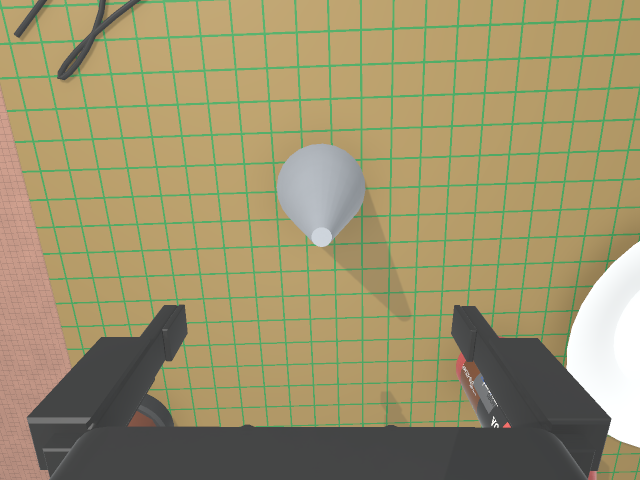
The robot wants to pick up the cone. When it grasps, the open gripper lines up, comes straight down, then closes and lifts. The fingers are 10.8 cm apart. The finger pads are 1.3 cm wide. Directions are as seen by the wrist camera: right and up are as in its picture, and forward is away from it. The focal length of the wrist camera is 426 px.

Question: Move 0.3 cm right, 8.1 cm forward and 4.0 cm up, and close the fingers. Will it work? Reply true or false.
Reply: true
